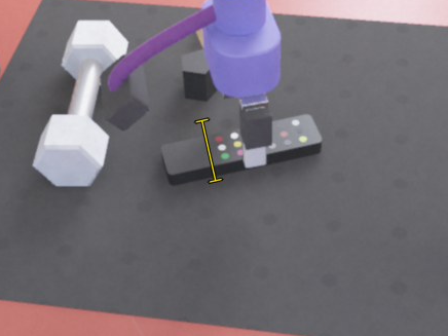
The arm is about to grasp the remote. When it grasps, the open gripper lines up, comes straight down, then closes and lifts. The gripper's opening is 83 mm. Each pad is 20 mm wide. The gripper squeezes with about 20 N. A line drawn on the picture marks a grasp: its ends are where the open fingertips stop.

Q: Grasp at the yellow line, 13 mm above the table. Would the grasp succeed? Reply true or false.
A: true
